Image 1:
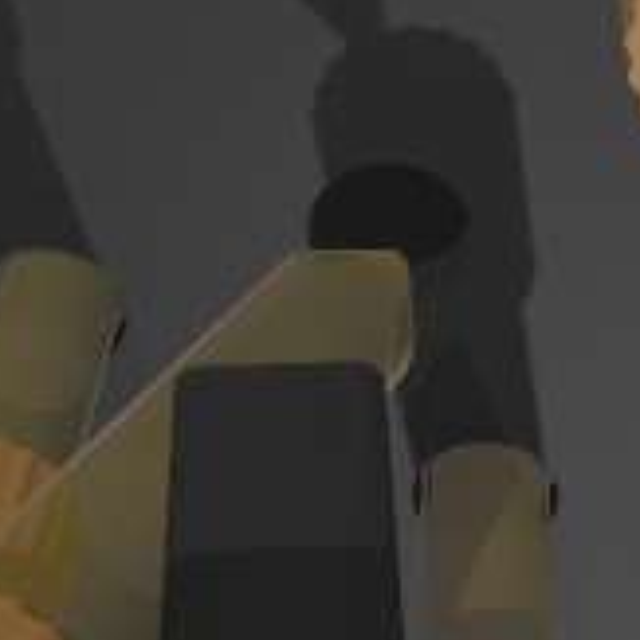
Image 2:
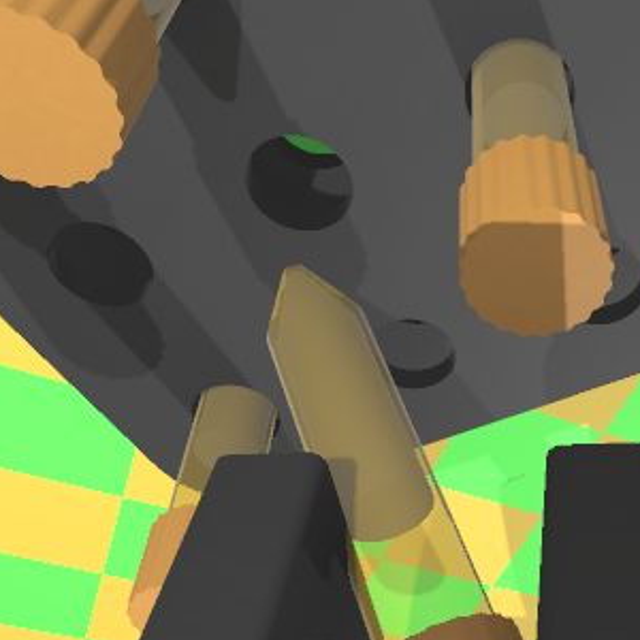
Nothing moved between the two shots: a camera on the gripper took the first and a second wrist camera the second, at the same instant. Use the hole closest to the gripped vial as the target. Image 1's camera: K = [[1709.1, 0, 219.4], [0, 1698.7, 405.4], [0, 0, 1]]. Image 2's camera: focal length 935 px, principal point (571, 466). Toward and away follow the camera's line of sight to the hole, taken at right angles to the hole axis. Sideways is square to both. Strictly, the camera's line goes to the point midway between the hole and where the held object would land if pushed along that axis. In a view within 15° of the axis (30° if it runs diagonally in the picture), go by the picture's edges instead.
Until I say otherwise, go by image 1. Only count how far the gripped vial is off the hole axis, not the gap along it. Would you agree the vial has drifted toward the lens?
Yes
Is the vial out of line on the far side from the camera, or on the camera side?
On the camera side, 4.8 mm.
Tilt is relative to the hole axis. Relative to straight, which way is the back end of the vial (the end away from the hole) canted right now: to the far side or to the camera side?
Camera side
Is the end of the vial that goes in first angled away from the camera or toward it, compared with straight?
away
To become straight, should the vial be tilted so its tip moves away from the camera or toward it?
It should be tilted so its tip moves toward the camera.
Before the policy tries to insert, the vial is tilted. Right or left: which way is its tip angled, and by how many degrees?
Right, 19 degrees
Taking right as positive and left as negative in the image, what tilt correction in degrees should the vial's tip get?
-19°
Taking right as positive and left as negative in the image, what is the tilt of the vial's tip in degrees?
19°
